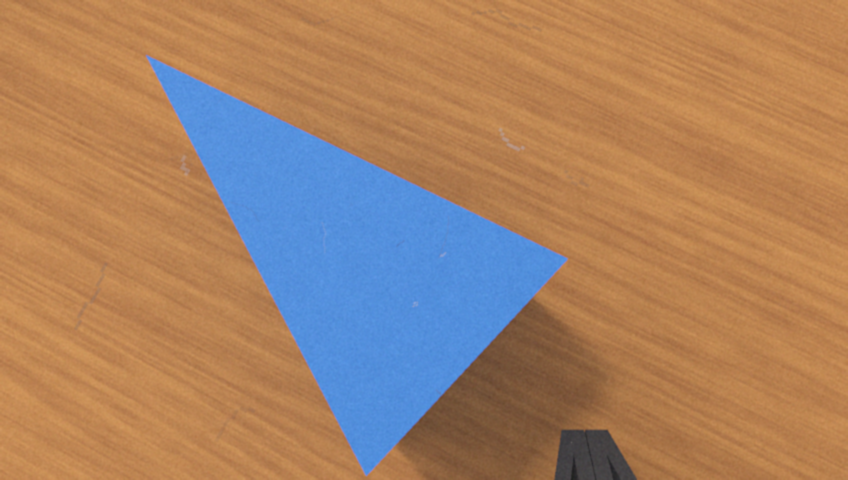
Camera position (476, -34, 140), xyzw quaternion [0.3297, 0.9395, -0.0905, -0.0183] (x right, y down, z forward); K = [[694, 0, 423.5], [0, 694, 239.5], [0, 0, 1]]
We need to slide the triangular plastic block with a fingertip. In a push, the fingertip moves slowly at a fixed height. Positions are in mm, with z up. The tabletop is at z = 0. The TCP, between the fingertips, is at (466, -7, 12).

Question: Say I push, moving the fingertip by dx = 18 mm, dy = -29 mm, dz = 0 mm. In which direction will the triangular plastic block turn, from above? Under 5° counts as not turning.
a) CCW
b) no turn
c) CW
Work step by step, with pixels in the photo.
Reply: The push goes from (580, 450) to (399, 382).
In the photo, it goes mostly left.
The center of mass is at (370, 275). Projected to the push's height, it's at (376, 283).
The push's line passes below the center of mass.
Pushing left, below the center of mass, turns it clockwise.
Answer: c

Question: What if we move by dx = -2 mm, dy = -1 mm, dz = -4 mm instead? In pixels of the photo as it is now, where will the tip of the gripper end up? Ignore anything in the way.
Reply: (582, 439)

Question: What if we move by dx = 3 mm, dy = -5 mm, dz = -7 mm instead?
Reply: (544, 433)
